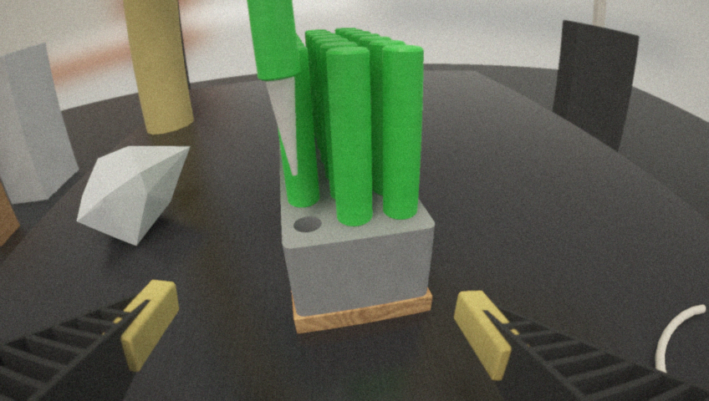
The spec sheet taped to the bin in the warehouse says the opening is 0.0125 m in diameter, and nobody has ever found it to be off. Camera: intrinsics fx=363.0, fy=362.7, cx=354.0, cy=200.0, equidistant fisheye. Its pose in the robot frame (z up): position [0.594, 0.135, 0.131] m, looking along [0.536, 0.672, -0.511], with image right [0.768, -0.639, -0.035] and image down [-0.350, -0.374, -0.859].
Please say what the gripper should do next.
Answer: Tilt the held nozzle's top 2° to the right, pivoting on its tip. Move the held nozzle 2.6 mm to the right. Then guide it straight in.

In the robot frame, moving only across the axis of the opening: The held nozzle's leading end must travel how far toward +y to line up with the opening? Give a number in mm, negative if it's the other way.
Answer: -1.2

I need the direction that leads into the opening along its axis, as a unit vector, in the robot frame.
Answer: [0.00, 0.00, -1.00]

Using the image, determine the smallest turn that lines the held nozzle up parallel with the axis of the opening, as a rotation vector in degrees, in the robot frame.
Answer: [1, 2, 0]

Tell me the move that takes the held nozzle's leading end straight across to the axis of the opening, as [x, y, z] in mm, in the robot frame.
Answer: [2.3, -1.2, 0.0]

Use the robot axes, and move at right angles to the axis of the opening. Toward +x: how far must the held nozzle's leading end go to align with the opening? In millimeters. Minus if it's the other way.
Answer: 2.3
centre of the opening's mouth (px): (307, 224)
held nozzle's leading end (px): (295, 174)
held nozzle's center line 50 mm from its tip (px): (275, 50)
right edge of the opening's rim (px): (321, 222)
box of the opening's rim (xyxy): [293, 216, 321, 232]
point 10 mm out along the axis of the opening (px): (305, 204)
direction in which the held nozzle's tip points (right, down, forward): [0.08, 0.85, 0.52]
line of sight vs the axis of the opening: 56°
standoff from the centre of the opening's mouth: 24.9 mm
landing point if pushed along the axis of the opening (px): (301, 225)
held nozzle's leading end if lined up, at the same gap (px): (301, 173)
